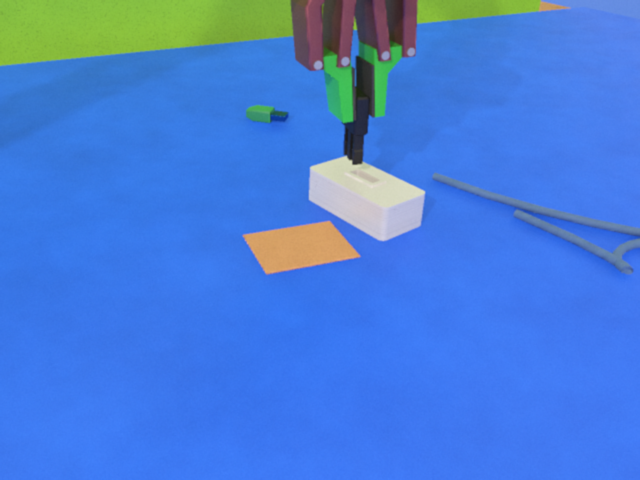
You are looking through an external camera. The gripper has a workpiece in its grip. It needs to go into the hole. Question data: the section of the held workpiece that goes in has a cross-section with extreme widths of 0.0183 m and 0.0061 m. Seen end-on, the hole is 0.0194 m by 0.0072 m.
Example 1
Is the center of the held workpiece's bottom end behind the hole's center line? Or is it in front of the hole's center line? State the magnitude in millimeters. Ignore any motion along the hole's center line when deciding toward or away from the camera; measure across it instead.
Behind, 8 mm

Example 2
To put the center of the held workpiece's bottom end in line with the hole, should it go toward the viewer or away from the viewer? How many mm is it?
Toward, 8 mm

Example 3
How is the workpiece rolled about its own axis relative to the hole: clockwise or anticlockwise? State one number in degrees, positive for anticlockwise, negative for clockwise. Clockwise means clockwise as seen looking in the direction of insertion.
-21

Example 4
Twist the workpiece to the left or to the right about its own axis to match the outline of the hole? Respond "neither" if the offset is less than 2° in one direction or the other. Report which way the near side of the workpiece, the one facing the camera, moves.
Right

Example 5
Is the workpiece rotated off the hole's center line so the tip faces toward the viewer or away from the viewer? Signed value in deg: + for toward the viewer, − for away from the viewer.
-1

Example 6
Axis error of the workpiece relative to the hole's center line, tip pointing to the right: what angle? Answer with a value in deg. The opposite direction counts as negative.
1

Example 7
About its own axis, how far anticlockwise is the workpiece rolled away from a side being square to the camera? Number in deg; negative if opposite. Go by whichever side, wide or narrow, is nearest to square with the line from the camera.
23
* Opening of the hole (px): [365, 176]
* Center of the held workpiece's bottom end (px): [352, 159]
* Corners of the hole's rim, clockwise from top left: [349, 171], [358, 169], [381, 180], [372, 183]
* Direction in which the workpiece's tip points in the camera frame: [-0.02, 0.86, 0.51]
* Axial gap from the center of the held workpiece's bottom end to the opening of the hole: 7 mm
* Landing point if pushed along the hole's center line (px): [352, 169]
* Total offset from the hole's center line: 11 mm
